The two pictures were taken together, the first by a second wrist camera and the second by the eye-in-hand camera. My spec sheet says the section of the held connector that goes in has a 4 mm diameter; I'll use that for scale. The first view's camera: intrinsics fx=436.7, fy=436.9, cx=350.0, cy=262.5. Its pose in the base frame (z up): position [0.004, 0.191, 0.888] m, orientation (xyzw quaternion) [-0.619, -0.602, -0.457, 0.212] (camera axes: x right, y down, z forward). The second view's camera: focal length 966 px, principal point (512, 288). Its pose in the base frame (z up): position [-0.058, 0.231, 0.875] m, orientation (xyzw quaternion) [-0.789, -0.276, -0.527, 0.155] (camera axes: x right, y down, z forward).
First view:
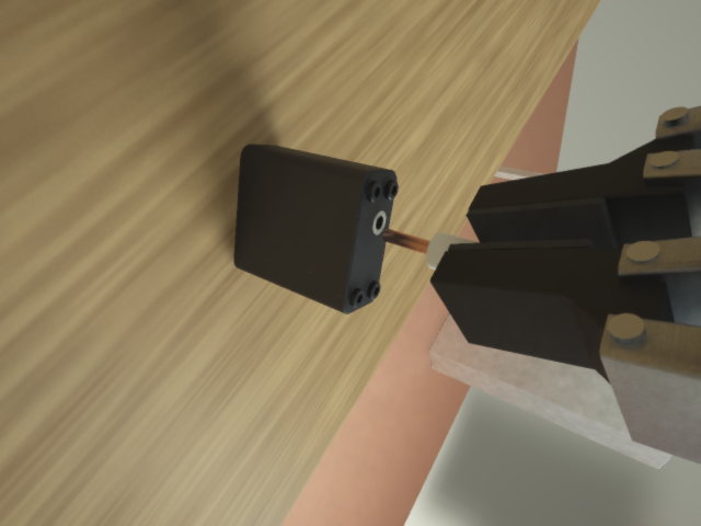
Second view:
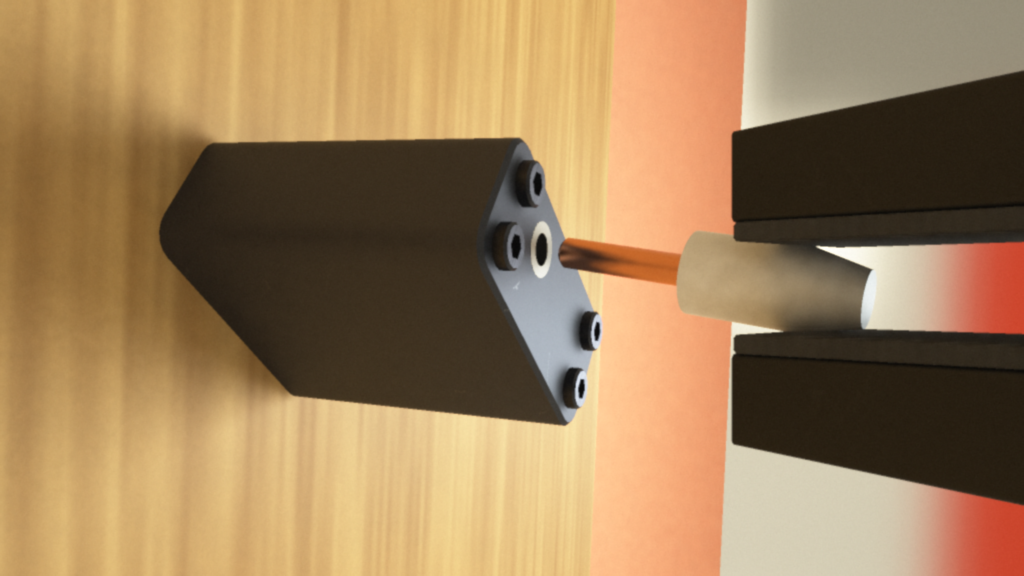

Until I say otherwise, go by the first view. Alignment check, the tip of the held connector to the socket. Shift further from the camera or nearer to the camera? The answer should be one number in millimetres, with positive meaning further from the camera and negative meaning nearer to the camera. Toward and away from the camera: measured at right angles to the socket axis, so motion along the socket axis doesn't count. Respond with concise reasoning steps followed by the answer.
The first view: tip at (385, 234), socket at (379, 222)
The second view: tip at (563, 252), socket at (541, 249)
Let g be the gap along the axis, d the offset away from the first view's camera, and s the offset downward in the first view
s ≈ 2.8 mm
In the first view it looks 2.7 mm out along the axis: 0.89 g + 0.46 d - 0.01 s = 2.7
In the second view it looks 0.2 mm across the axis (down is positive): -0.6 d + 0.8 s = 0.2
Solving: g = 1.3 mm, d = 3.4 mm
Final answer: -3.4
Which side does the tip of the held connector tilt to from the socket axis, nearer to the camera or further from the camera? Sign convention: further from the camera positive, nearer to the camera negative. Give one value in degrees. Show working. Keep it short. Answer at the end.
If it were straight, the held connector would be seen about 64° from end-on
It's seen about 54° from end-on
Its back end leans 64 - 54 = 10° nearer to the camera, so its tip points further from the camera
Final answer: +10
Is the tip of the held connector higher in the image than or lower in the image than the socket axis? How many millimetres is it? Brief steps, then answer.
Tip at (385, 234), socket at (379, 222)
Gap along the axis ≈ 1.4 mm
Pushed straight in, it lands at (381, 233)
Its miss has a component of 9.6 px toward the bottom of the picture
Scale that way ≈ 3.4 px/mm
Offset = 9.6 / 3.4 = 2.8 mm
Final answer: 2.8 mm lower
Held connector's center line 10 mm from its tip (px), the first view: (412, 243)
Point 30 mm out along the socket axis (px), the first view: (478, 251)
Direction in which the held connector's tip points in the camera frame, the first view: [-0.72, -0.28, 0.63]
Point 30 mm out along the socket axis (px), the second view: (784, 257)
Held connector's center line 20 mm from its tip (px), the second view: (708, 274)
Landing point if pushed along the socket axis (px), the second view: (553, 251)
